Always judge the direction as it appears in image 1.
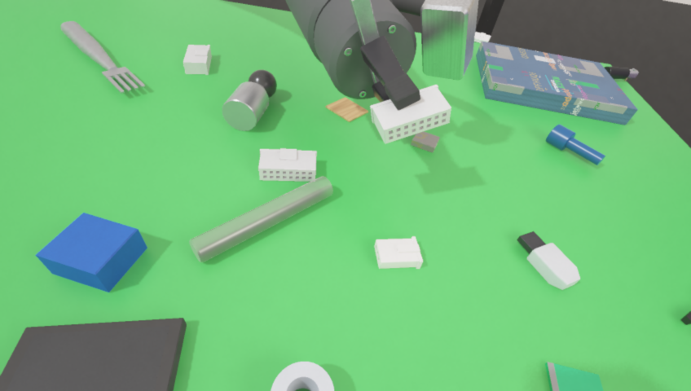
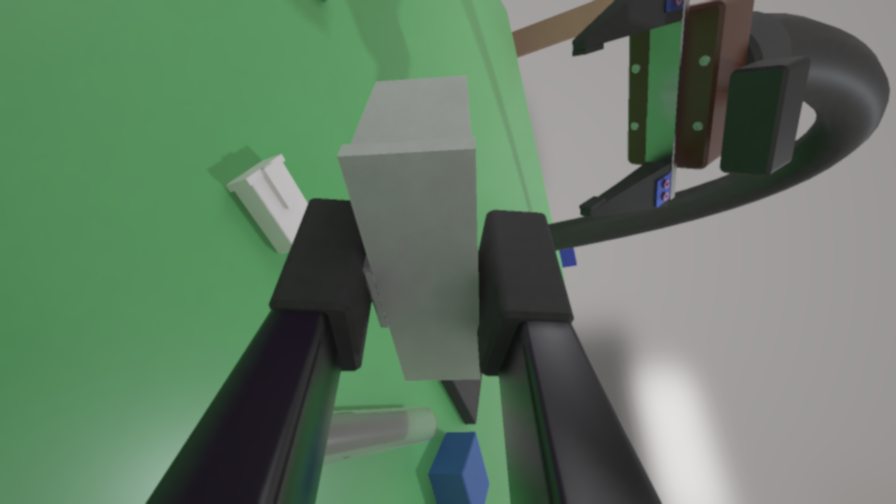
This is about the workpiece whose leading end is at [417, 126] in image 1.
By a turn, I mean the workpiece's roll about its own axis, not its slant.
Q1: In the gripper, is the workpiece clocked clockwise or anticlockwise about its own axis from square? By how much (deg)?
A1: 9° clockwise
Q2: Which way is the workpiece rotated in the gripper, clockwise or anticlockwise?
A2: clockwise
